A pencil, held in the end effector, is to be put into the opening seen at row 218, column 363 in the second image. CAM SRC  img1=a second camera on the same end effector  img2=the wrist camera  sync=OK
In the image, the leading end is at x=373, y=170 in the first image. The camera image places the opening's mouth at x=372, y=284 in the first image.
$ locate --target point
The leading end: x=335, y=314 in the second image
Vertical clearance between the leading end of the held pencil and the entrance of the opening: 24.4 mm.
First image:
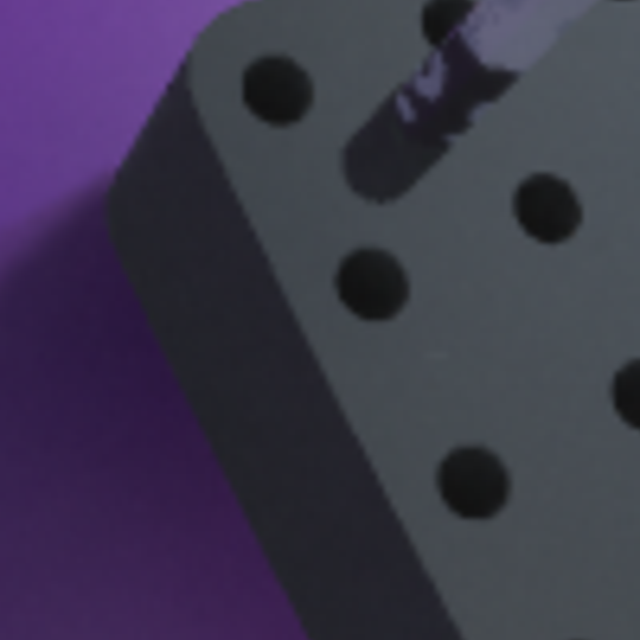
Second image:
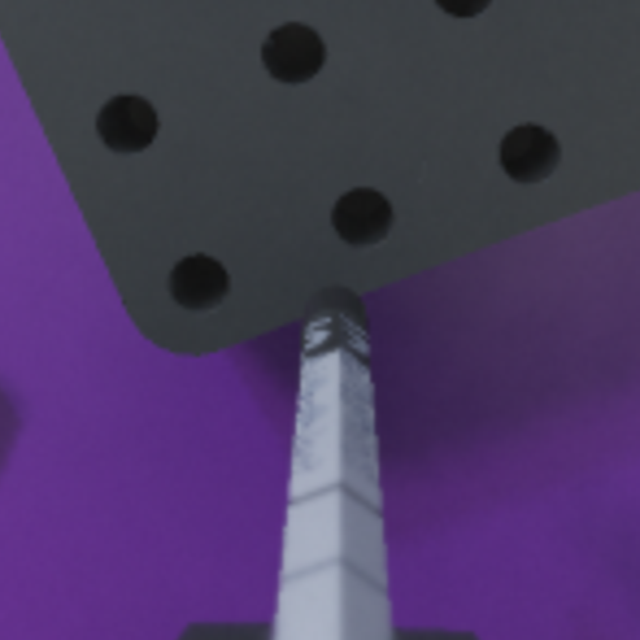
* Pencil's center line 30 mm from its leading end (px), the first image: x=491, y=46
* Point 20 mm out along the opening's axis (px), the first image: x=435, y=222
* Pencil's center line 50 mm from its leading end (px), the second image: x=333, y=439
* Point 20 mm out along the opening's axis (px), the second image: x=365, y=244
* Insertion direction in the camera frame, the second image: [0.04, -0.42, 0.91]
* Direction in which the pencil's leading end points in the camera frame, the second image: [0.03, -0.41, 0.91]
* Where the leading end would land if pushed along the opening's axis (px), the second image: x=336, y=274
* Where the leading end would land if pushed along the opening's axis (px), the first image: x=301, y=251

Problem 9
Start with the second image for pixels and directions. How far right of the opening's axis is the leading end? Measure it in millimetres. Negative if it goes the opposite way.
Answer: -3.6

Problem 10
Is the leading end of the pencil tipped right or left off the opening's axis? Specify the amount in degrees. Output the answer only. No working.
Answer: 0°

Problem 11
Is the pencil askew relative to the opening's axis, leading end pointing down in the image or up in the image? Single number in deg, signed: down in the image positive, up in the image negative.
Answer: 0

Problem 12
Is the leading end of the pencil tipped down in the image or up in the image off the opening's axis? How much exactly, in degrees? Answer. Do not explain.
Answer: 0°

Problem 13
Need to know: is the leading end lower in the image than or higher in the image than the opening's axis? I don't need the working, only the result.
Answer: Lower

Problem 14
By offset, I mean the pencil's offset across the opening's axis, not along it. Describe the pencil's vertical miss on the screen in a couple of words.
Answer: Too far down

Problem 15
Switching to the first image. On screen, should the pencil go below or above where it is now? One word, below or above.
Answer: below
